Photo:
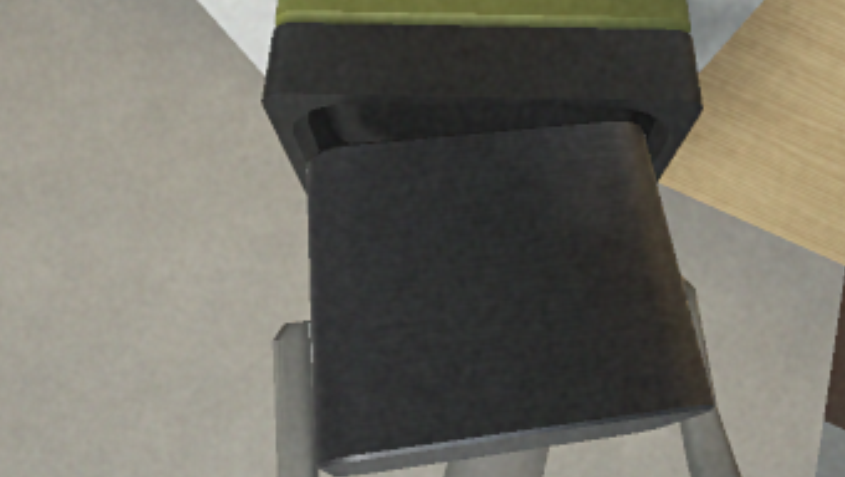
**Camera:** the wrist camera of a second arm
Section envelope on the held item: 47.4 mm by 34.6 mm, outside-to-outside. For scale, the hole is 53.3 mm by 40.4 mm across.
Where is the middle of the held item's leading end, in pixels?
(473, 177)
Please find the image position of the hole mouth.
(479, 163)
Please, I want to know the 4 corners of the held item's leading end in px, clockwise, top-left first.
(305, 147), (648, 116), (597, 199), (327, 228)
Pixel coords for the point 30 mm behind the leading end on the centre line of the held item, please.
(502, 389)
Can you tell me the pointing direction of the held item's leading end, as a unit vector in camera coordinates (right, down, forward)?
[-0.14, -0.86, 0.49]
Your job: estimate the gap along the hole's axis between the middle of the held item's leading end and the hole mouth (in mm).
6 mm
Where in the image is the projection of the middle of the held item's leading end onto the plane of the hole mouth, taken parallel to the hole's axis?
(473, 142)
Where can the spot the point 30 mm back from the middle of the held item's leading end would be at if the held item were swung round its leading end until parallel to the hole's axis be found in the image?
(470, 391)
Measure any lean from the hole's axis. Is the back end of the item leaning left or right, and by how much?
Right, 8.1°
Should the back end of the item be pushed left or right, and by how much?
Left, 8.1°
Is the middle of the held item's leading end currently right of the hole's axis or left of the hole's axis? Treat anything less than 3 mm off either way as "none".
none
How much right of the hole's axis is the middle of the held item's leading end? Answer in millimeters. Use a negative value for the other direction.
-1
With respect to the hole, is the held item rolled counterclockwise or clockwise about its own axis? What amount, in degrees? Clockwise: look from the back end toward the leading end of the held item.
clockwise, 3.3°
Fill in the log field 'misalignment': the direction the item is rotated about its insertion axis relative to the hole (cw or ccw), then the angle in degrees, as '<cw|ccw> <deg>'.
cw 3.3
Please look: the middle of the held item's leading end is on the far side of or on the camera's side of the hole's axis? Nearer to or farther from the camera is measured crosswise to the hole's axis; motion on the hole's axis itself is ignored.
camera's side
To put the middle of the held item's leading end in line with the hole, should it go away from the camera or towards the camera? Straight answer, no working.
away
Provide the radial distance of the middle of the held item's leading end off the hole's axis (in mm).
9 mm
